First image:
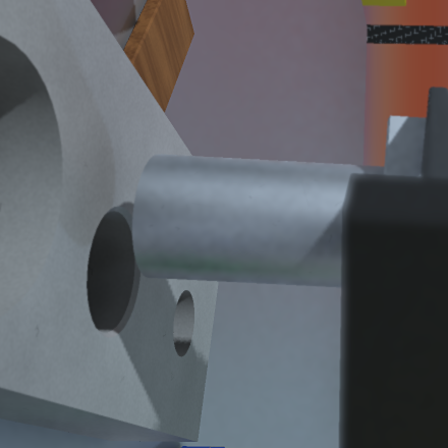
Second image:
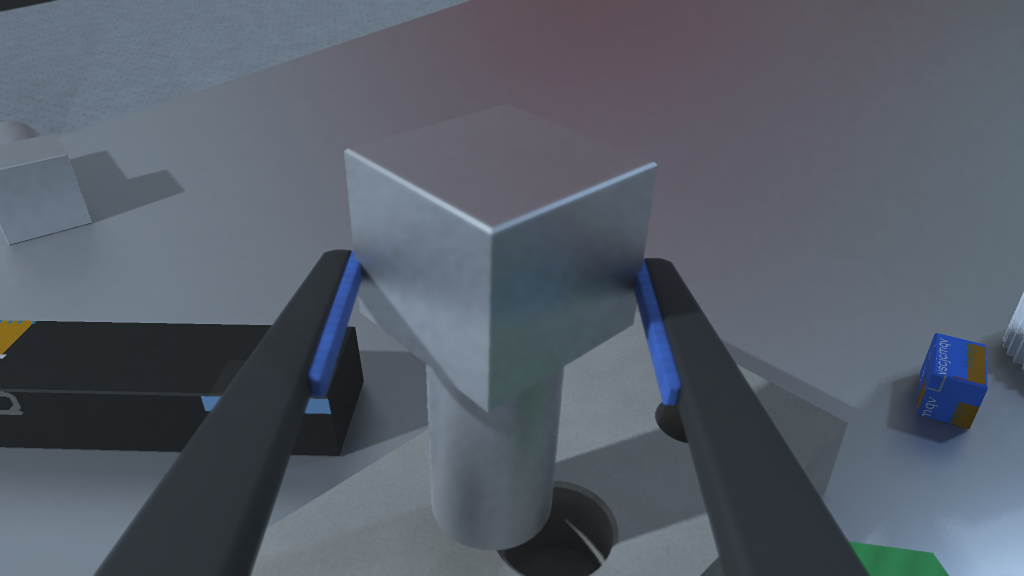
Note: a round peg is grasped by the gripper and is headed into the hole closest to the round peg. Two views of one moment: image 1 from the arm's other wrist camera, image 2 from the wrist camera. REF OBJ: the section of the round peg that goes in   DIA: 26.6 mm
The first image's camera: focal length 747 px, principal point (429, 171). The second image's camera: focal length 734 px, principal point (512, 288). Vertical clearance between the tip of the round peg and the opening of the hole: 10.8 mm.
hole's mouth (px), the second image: (554, 529)

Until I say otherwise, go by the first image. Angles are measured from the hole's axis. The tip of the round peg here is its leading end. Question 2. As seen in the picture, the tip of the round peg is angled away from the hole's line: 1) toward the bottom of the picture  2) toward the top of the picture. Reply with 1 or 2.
2
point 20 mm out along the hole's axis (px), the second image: (556, 468)
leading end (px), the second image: (491, 499)
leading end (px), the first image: (155, 215)
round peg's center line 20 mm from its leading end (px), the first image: (248, 220)
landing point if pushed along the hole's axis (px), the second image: (493, 531)
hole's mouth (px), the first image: (116, 271)
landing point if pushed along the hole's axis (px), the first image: (105, 214)

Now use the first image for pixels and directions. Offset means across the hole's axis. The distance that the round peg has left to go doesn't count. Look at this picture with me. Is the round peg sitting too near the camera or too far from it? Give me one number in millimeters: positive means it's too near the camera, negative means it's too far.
+7.4 mm

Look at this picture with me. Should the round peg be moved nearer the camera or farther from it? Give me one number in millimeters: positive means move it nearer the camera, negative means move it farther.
-7.4 mm
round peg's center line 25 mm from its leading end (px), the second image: (493, 416)

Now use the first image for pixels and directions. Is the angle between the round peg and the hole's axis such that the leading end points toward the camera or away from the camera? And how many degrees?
1.3° toward

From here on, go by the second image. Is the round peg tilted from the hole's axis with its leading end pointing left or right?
left

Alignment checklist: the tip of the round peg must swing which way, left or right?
right
